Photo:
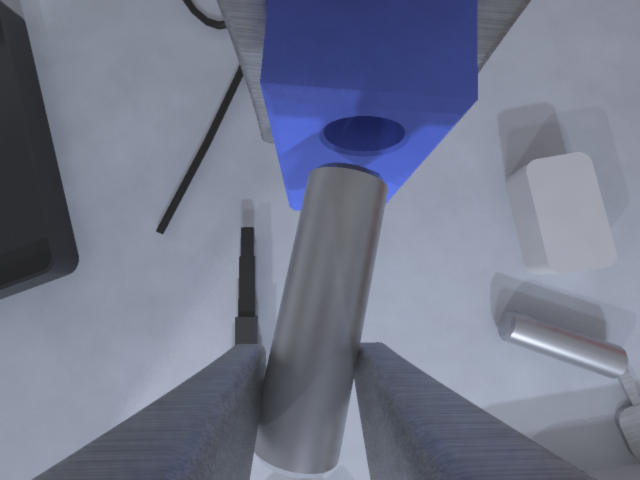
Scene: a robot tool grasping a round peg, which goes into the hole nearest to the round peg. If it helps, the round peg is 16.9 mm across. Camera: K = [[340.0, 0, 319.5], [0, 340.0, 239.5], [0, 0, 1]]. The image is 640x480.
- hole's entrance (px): [363, 138]
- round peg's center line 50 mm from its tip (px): [299, 423]
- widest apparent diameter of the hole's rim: 81 px
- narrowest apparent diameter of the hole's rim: 36 px
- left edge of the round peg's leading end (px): [317, 170]
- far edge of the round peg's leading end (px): [349, 186]
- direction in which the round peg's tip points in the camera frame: [0.20, -0.97, 0.14]
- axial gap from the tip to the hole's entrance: 8.4 mm
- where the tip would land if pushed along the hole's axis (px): [351, 138]
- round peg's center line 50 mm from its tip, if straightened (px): [335, 429]

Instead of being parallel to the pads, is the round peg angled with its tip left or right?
right

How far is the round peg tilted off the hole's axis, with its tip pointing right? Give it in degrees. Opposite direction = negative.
8

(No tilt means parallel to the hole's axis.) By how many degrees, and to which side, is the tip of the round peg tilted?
8° to the right

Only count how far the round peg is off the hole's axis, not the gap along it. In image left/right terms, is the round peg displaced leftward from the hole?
Yes
